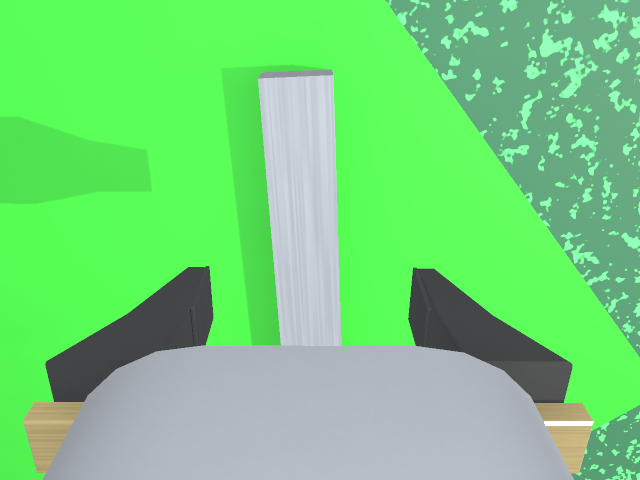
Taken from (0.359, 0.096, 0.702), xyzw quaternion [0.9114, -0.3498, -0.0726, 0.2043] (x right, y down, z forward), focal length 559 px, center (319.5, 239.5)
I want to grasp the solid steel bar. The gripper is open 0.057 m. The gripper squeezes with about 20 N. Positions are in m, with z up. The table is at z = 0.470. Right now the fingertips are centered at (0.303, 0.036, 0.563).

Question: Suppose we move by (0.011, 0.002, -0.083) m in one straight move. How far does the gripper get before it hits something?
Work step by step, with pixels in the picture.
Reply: Path of the gripper's tip: (311, 293) to (327, 172)
Height above the table: 0.093 m to 0.011 m
Nothing is in the way.
Answer: All the way

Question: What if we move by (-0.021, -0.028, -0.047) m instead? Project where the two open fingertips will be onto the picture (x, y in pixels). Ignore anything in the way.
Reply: (247, 307) and (393, 308)

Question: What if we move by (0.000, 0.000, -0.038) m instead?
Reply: (229, 236) and (393, 237)
